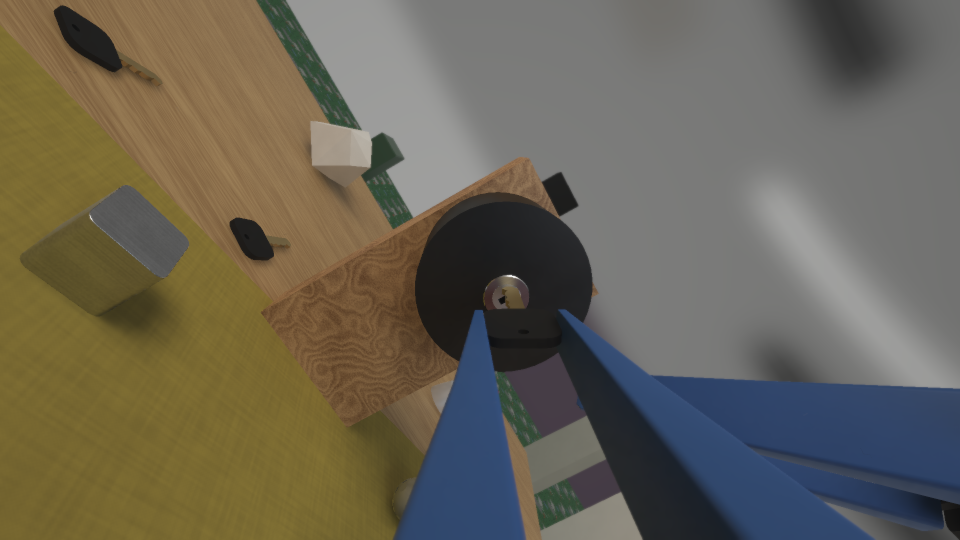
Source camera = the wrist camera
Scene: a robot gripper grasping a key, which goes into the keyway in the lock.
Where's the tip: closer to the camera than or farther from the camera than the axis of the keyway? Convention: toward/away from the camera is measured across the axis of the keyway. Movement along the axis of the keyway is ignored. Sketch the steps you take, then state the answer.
Tip at (508, 289), keyway at (506, 298)
Gap along the axis ≈ 0.2 mm
Pushed straight in, it lands at (508, 289)
Its miss has a component of 7.9 px closer to the camera
Scale that way ≈ 2.05 px/mm
Offset = 7.9 / 2.05 = 3.9 mm
Final answer: closer
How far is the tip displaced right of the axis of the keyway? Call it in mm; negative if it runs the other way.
2.2
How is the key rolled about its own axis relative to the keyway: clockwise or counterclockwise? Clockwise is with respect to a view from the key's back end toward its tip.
clockwise
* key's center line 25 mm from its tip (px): (514, 309)
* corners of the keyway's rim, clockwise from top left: (497, 299), (512, 291), (515, 296), (500, 304)
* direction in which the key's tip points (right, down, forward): [-0.03, -0.29, 0.96]
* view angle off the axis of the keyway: 19 degrees
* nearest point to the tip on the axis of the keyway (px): (506, 298)
